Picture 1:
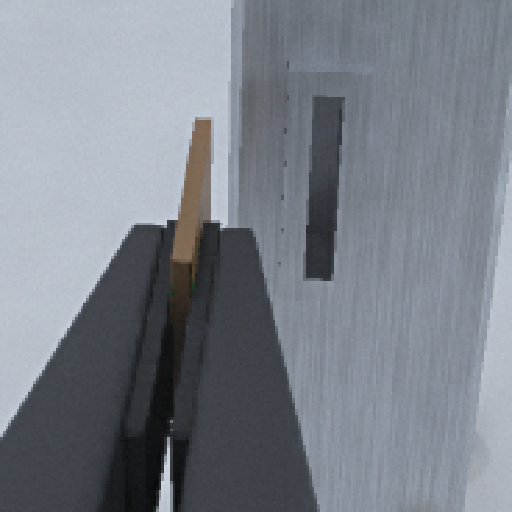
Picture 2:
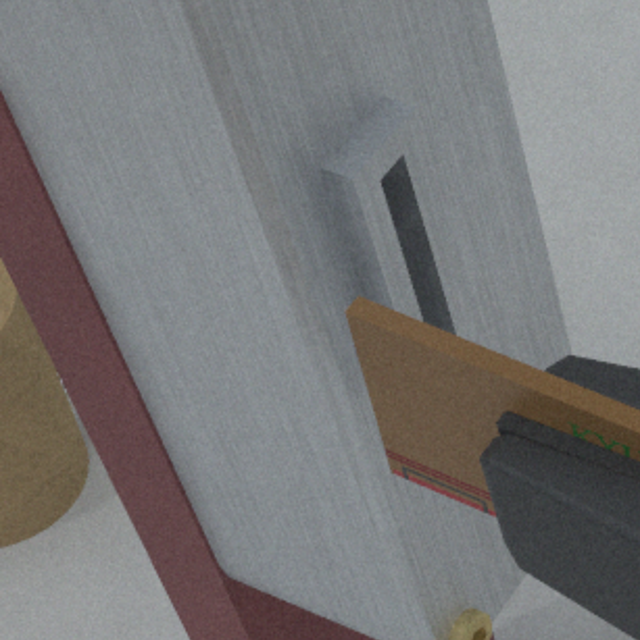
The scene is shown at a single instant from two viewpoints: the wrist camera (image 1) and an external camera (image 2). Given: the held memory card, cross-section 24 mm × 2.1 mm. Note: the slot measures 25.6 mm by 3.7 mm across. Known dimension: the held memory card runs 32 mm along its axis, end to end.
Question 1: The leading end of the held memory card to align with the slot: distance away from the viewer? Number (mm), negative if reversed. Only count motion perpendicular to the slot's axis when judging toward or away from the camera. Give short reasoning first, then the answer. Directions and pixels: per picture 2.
Picture 2: leading end at (373, 387), slot at (420, 261)
Picture 1: leading end at (203, 204), slot at (323, 191)
Let g be the gap along the axis, d the offset away from picture 2's camera, and s the offset downward in picture 2
s ≈ 12.5 mm
In picture 2 it looks 0.1 mm out along the axis: 0.87 g + 0.5 d - 0.01 s = 0.1
In picture 1 it looks 1.5 mm out along the axis: 0.45 g + 0.78 d + 0.44 s = 1.5
Solving: g = 4.8 mm, d = -7.9 mm
So: +7.9

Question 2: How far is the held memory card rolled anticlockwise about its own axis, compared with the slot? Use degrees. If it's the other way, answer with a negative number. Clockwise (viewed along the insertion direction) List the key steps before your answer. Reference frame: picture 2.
Across its leading end, its midline runs from (367, 395) to (380, 378)
Matched to the slot, that would run from (367, 395) to (380, 378)
So it's rolled about 0°
So: 0

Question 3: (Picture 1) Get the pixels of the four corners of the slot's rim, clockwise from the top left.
(313, 96), (344, 97), (332, 280), (303, 279)

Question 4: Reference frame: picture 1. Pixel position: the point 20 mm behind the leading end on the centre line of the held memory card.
(190, 294)

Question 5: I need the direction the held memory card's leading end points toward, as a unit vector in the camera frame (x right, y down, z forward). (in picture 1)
[0.10, -0.55, 0.83]

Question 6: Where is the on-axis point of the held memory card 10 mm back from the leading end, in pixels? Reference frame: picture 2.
(467, 426)

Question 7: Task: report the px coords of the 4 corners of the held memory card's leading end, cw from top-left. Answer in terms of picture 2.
(356, 294), (402, 456), (389, 472), (343, 311)

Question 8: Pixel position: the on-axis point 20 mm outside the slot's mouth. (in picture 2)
(600, 328)

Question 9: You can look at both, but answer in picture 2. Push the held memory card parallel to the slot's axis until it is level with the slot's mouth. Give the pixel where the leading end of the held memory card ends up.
(330, 370)

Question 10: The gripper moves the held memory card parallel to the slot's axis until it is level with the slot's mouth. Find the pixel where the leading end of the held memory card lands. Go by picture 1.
(206, 187)

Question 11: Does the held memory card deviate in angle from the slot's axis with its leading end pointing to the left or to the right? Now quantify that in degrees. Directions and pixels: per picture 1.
0°

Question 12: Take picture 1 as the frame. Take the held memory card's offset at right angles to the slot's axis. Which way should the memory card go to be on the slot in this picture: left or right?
right

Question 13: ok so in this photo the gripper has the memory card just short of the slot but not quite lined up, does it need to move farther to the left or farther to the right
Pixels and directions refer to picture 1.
farther to the right
